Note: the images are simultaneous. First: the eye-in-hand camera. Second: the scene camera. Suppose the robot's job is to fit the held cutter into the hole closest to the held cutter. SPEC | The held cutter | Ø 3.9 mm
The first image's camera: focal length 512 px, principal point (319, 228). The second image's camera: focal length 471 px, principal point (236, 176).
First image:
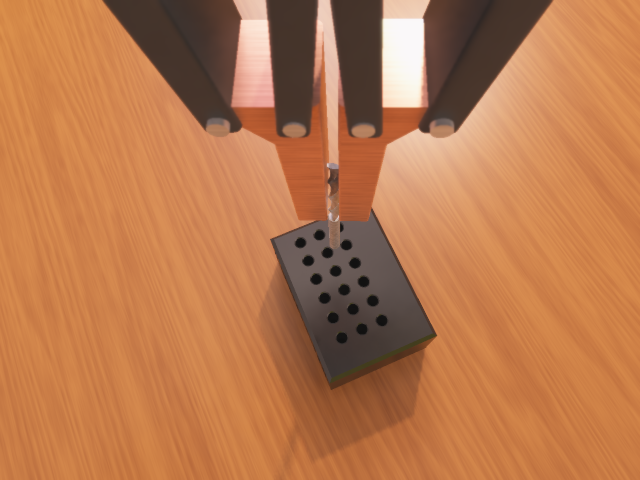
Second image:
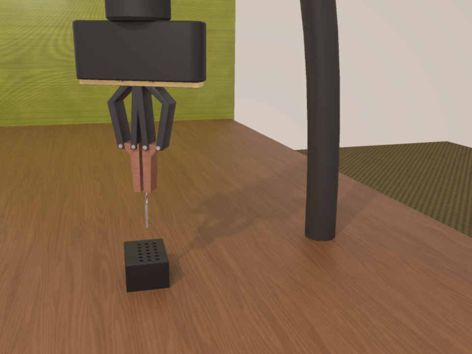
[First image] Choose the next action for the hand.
It's lined up and straight, so push it straight in.
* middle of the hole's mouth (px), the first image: (335, 270)
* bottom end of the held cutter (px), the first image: (334, 244)
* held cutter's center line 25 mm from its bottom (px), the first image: (334, 219)
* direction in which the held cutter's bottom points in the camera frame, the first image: [0.03, 0.37, 0.93]
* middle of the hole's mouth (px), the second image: (148, 253)
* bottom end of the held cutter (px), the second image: (147, 227)
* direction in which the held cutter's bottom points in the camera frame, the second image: [-0.01, 0.96, 0.27]
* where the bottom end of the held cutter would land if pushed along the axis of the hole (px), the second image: (148, 253)
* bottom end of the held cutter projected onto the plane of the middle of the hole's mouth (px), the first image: (335, 270)
